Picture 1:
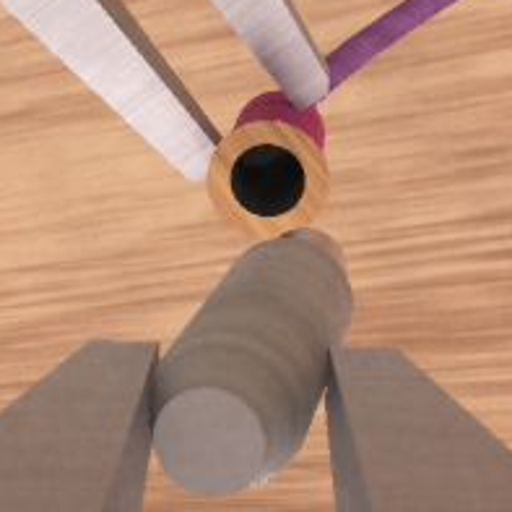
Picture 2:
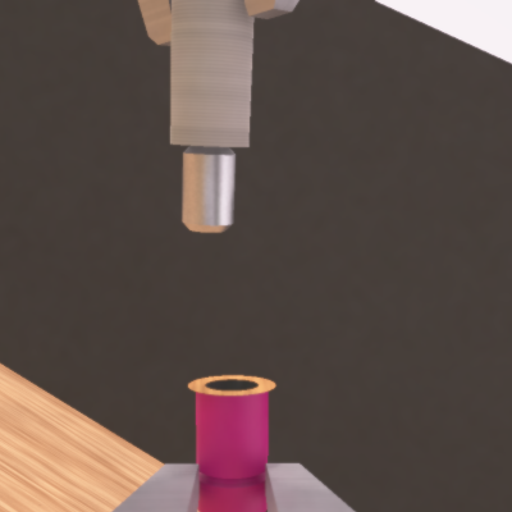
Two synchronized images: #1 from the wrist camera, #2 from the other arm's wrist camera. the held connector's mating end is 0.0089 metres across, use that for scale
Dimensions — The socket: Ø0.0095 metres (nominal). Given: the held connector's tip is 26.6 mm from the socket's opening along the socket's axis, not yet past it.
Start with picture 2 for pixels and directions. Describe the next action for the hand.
Tilt the held connector's back end 2 degrees left and 7 degrees away from the camera, pivoting on its tip. Shift the held connector 4.0 mm right and 5.1 mm toward the camera. Then push it straight in.
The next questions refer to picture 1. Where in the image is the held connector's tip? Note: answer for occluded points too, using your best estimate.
[308, 265]
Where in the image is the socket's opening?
[267, 180]
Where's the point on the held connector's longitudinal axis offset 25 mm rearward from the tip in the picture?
[267, 336]
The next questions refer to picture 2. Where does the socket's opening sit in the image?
[231, 385]
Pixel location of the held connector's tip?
[207, 229]
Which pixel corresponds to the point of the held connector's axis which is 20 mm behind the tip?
[210, 107]
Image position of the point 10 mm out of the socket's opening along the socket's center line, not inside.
[231, 328]
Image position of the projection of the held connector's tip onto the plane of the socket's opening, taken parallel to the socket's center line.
[209, 379]
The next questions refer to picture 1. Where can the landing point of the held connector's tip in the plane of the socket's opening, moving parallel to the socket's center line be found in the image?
[318, 194]
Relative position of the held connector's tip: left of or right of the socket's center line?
right
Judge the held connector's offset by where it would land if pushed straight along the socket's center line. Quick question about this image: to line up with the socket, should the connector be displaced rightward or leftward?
It should be displaced leftward.
